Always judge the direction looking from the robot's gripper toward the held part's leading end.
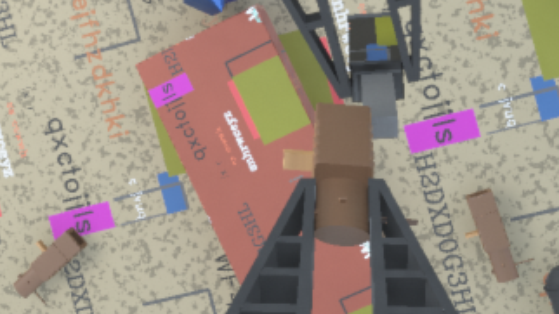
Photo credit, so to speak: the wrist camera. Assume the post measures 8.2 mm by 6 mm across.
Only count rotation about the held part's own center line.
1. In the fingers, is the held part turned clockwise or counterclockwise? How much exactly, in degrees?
clockwise, 4°
